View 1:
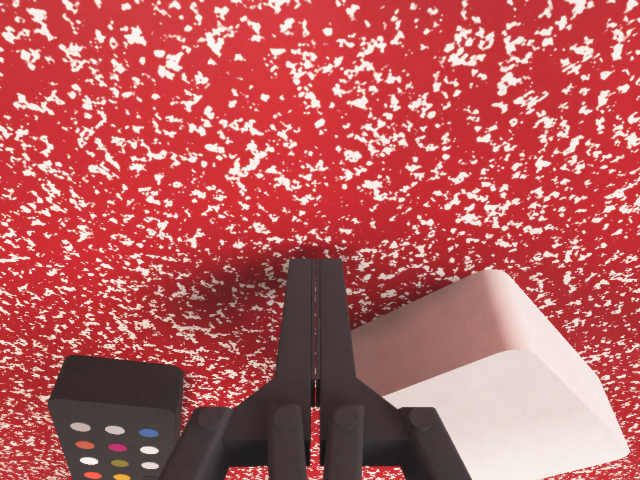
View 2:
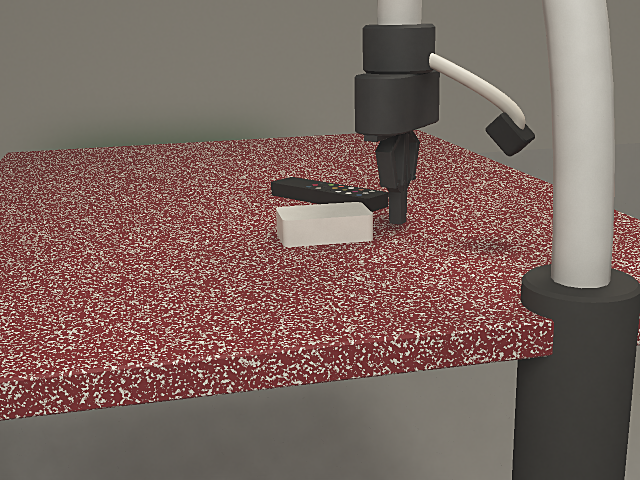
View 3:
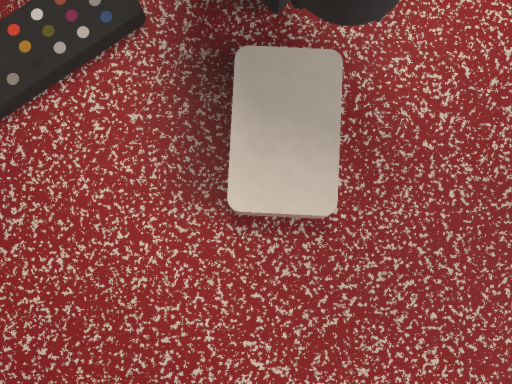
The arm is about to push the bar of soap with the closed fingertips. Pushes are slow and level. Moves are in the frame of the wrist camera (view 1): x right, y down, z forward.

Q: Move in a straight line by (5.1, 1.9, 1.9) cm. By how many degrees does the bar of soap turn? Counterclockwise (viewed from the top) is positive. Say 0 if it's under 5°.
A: -15

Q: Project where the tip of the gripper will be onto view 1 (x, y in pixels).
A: (478, 330)

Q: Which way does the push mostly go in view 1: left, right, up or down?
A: right
